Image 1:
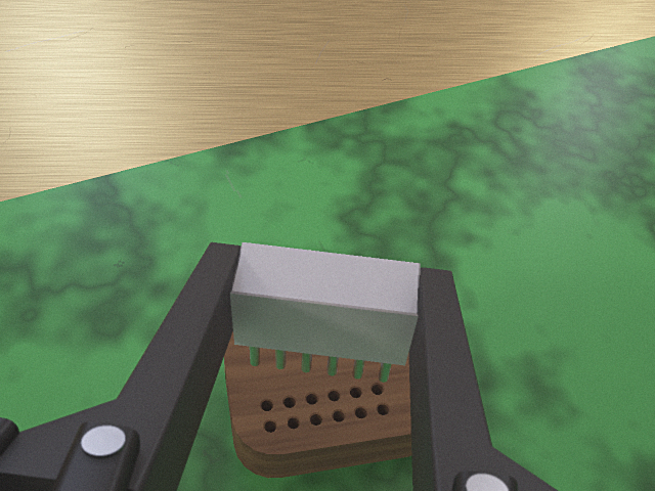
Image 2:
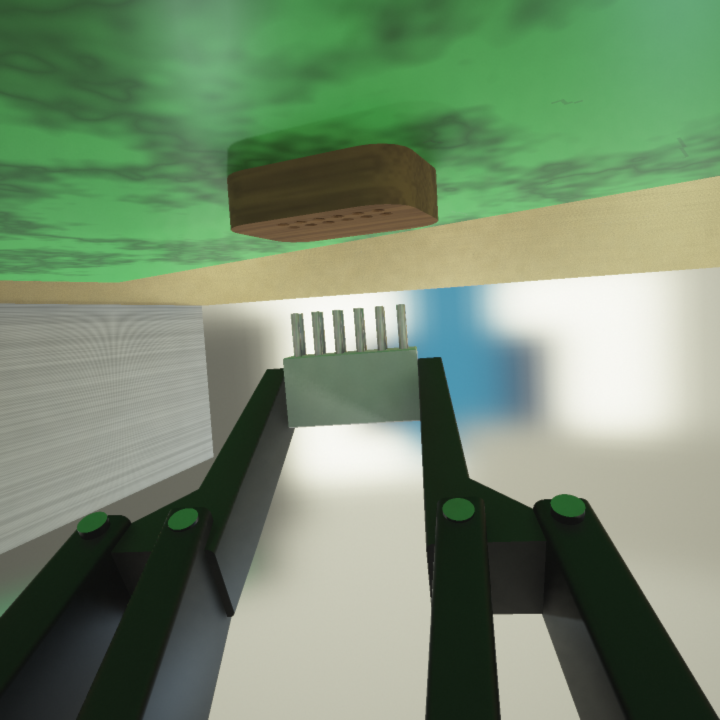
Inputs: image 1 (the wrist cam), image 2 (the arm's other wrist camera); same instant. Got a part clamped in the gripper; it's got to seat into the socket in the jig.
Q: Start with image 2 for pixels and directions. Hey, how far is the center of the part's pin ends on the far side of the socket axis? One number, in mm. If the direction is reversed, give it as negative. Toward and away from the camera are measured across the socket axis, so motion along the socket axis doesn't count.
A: -1.2
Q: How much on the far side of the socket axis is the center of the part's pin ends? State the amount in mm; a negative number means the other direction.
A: -1.2
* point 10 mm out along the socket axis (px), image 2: (335, 261)
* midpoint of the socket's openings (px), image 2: (333, 219)
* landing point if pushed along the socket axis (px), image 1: (313, 409)
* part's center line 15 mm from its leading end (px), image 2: (353, 370)
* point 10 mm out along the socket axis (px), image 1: (328, 385)
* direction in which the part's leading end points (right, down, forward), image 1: [-0.05, 0.63, 0.77]
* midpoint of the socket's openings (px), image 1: (325, 407)
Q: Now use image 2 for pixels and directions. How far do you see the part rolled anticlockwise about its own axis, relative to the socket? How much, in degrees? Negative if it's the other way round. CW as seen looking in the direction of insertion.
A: -18
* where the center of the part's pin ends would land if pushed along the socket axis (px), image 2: (342, 217)
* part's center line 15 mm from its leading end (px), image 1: (324, 316)
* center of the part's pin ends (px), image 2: (348, 309)
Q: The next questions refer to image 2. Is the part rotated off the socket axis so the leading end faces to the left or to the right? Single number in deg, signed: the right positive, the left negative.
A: -1
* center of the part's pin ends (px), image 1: (320, 358)
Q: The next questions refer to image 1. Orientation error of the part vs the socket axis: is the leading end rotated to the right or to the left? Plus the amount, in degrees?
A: right, 1°
